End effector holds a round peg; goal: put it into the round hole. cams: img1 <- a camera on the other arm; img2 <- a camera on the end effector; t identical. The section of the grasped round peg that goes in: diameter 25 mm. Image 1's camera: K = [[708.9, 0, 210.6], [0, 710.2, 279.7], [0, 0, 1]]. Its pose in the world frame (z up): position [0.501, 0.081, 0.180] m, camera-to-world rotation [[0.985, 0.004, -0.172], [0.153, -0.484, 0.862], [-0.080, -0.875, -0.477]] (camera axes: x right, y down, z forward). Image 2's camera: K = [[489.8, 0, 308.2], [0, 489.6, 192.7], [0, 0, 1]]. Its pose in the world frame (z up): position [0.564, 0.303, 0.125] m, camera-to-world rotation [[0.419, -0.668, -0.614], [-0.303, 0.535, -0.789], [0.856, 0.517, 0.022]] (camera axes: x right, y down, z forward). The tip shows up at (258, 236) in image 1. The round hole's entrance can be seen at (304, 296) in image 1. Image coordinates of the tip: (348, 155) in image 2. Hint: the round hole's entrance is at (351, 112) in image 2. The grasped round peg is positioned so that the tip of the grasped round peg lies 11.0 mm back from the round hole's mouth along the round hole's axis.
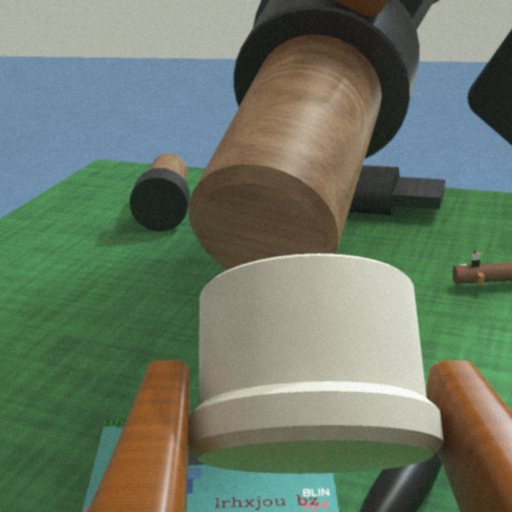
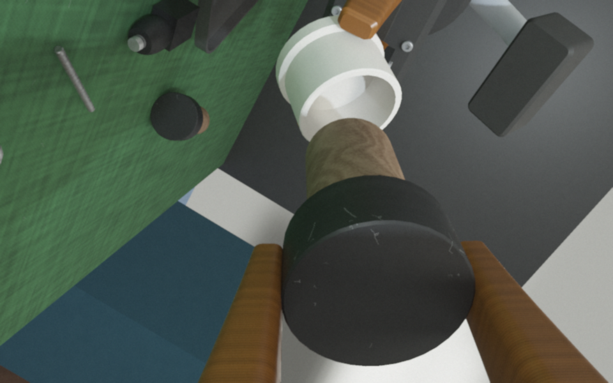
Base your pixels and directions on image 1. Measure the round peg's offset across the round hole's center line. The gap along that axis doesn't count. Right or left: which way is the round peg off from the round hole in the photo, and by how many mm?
Left, 7 mm
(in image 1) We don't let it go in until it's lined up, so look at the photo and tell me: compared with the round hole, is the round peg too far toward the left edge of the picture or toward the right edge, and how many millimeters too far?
Toward the left edge, 7 mm
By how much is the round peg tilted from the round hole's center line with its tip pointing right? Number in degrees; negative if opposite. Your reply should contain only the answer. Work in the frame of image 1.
-16
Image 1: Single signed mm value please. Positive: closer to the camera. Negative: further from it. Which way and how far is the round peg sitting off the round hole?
-2
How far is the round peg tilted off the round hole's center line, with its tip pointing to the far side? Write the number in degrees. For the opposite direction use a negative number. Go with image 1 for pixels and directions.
-23
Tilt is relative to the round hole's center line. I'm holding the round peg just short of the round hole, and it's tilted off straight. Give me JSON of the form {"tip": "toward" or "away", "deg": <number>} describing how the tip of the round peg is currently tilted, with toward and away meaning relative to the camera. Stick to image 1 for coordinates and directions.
{"tip": "toward", "deg": 23}
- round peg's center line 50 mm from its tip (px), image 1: (324, 78)
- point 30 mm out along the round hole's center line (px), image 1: (295, 127)
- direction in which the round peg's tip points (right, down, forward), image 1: [-0.32, 0.69, -0.65]
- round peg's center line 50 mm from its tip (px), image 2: (370, 266)
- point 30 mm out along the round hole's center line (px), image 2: (388, 192)
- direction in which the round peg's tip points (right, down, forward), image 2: [-0.02, -0.51, 0.86]
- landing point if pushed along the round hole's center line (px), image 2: (336, 128)
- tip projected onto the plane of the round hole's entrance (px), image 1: (259, 301)
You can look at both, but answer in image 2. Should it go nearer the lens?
Yes
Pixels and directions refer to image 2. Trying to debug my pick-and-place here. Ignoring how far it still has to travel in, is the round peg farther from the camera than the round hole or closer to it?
Farther
